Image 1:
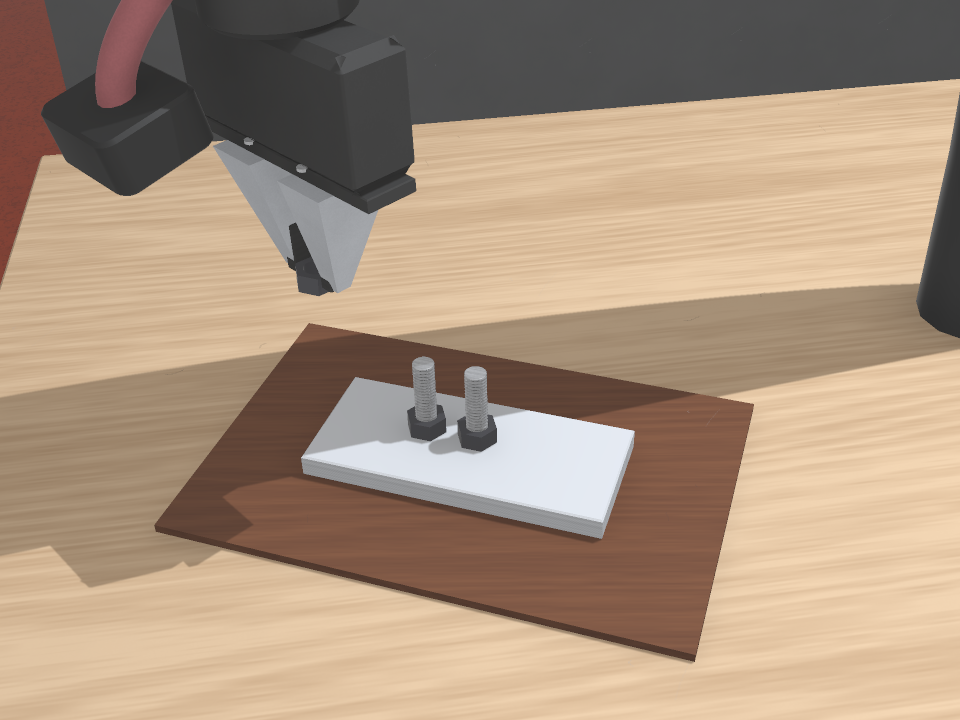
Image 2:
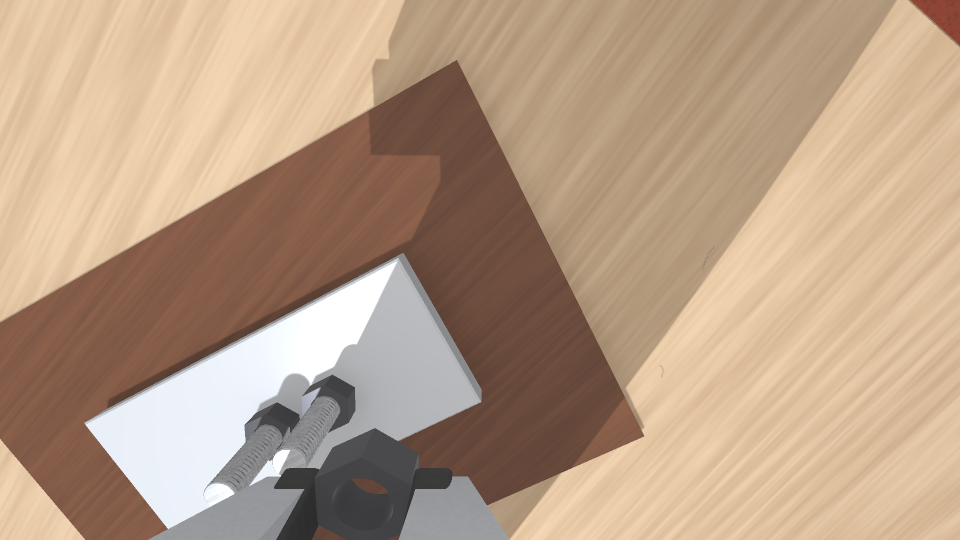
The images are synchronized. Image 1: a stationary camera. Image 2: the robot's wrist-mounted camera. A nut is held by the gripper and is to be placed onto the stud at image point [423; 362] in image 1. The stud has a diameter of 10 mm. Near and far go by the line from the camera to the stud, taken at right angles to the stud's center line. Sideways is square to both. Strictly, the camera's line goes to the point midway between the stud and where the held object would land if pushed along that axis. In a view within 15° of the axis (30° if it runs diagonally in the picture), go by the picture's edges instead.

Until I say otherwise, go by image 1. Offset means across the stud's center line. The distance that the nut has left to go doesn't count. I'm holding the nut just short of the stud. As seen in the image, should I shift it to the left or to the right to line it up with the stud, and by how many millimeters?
To the right, 41.8 mm
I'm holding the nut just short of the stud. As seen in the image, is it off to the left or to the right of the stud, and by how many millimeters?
To the left, 41.8 mm
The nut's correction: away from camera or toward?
Toward the camera.
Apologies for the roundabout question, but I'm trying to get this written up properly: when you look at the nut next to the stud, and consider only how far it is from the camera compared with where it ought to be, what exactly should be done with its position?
Move it closer to the camera
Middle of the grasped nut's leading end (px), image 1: x=316, y=284
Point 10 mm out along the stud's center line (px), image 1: x=421, y=344
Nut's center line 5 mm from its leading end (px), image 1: x=316, y=274
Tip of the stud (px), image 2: x=288, y=464
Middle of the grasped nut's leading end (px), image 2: x=376, y=470
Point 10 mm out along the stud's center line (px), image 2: x=272, y=488
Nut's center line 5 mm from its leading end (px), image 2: x=368, y=489
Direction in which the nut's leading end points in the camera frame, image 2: [0.05, -0.24, 0.97]
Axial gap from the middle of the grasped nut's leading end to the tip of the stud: 36.6 mm
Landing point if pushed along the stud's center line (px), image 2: x=409, y=380
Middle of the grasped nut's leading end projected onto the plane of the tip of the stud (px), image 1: x=325, y=354
